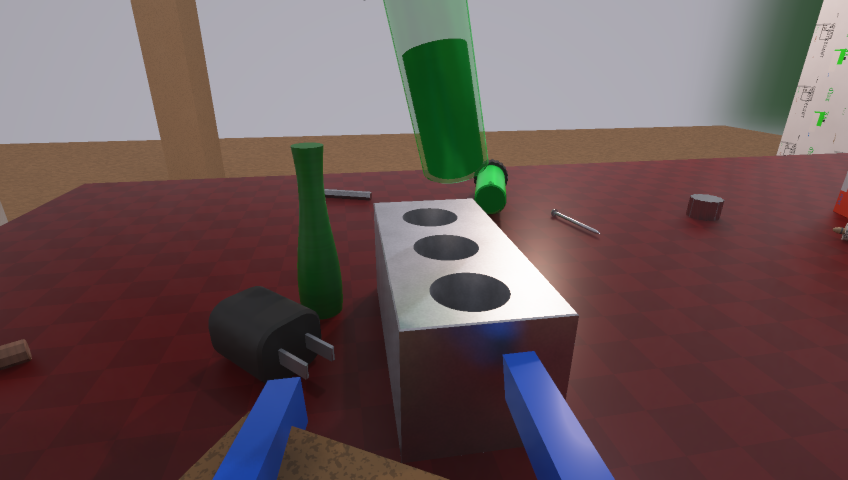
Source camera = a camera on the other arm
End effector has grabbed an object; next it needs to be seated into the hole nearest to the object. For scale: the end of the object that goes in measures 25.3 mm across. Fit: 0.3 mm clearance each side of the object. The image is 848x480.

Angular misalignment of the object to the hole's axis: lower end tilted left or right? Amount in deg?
11° right

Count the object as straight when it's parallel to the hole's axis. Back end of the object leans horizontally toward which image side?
Left

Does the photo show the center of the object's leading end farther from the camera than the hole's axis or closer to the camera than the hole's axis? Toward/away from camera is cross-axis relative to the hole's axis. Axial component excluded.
Farther

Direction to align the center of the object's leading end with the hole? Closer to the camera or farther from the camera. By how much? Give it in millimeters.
7.2 mm closer

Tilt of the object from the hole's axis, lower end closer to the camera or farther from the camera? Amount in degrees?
16° farther

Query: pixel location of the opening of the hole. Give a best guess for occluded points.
[446, 246]

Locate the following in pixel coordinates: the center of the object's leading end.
[455, 167]

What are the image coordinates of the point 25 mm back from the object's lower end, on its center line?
[444, 105]

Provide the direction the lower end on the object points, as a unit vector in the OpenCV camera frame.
[0.20, 0.78, 0.59]

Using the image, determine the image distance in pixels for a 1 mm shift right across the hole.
2.5

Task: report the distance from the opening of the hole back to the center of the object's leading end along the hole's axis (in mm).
29.9

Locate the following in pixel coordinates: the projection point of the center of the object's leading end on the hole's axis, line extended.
[447, 172]

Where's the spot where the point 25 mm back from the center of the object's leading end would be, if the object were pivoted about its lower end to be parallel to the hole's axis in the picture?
[458, 99]

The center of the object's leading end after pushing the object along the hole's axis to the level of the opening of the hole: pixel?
[453, 240]

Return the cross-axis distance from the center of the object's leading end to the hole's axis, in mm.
7.8
